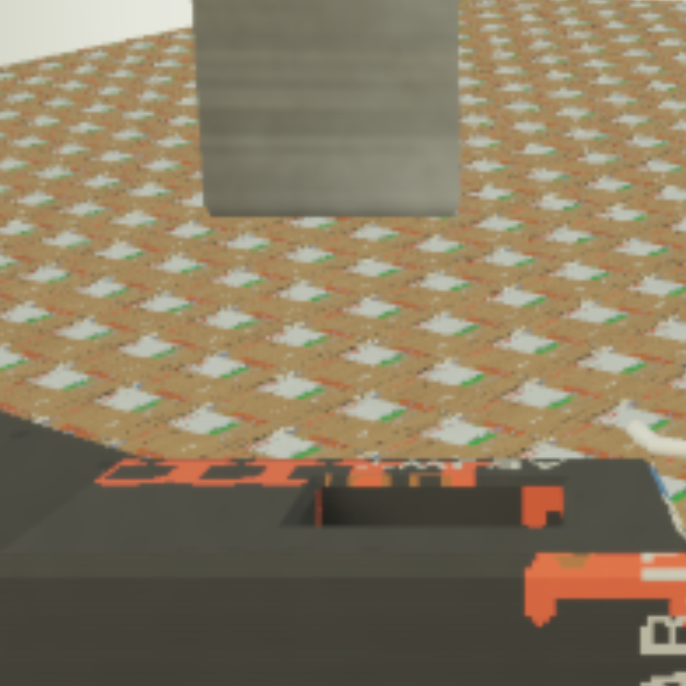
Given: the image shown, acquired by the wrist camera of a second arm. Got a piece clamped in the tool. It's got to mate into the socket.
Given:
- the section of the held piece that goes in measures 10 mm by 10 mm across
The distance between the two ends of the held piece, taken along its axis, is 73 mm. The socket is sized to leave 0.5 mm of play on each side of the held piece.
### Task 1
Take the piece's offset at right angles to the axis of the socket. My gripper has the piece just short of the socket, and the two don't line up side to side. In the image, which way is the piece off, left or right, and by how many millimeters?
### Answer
Left, 4.2 mm
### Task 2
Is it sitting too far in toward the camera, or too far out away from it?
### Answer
Too far out away from it
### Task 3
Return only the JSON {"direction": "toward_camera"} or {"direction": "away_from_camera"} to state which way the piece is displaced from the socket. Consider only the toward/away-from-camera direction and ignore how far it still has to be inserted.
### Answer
{"direction": "away_from_camera"}
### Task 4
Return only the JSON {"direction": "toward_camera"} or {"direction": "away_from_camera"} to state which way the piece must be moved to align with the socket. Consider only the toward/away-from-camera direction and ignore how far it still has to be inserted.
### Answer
{"direction": "toward_camera"}
